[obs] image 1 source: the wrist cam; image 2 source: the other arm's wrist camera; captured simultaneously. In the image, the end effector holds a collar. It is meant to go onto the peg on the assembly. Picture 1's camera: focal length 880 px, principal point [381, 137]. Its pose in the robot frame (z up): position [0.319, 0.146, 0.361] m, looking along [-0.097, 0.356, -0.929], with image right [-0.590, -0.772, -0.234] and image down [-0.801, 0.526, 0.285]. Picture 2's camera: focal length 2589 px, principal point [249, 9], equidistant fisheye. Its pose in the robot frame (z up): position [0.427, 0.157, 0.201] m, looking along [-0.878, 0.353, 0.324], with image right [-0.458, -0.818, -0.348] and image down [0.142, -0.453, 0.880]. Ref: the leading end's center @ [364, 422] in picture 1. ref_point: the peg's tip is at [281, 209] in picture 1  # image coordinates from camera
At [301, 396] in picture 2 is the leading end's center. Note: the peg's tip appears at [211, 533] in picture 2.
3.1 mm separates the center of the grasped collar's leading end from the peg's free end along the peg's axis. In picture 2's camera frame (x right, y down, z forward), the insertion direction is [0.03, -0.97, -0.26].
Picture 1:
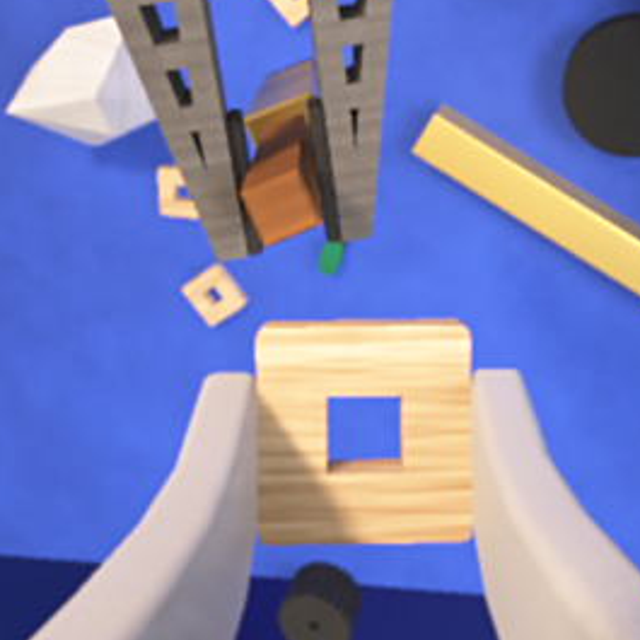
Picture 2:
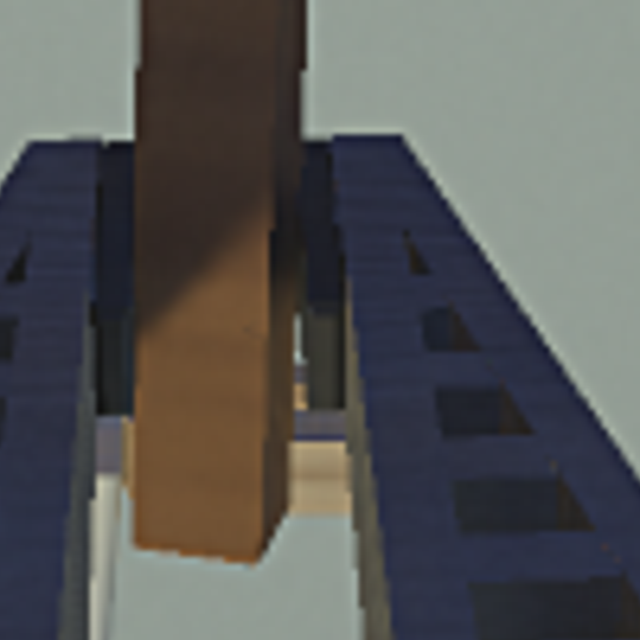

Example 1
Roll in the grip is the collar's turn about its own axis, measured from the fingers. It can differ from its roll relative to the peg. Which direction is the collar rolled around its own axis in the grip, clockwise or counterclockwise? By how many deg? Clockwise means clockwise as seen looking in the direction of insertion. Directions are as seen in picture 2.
0°
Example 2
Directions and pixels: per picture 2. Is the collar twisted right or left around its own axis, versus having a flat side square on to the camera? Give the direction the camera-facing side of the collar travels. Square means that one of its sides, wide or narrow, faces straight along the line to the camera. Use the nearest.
right
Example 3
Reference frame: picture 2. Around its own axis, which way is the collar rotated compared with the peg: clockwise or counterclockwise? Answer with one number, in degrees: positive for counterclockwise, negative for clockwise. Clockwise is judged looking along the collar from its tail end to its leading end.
-22
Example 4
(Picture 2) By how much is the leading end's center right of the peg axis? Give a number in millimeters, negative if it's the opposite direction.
+5.1
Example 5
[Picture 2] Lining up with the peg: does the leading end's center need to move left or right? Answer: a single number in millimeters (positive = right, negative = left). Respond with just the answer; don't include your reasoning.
-5.1
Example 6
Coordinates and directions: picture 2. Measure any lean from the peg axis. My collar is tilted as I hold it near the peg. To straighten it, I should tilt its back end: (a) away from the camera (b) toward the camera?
a
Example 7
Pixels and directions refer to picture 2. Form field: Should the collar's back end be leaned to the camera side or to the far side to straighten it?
The back end should be leaned 12° to the far side.
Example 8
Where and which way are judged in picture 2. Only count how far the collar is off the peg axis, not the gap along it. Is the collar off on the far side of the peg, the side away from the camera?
Yes
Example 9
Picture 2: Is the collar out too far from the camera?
Yes
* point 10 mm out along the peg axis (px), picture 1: [277, 233]
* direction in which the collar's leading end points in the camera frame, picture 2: [0.05, -1.00, -0.05]
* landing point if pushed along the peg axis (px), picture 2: [302, 353]
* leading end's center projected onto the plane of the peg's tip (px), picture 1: [362, 410]
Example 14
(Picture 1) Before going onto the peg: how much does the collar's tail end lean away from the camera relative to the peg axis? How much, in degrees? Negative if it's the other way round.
-12
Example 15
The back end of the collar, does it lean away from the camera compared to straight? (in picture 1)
No
